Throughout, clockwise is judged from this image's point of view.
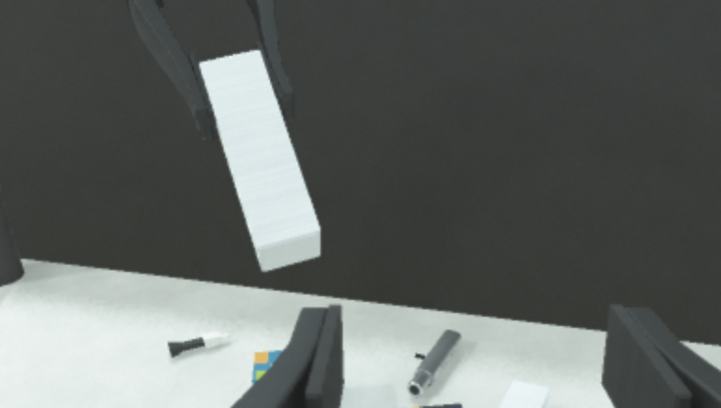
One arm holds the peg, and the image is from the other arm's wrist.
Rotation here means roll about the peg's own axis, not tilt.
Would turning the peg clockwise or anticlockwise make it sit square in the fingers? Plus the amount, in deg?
clockwise, 5 deg
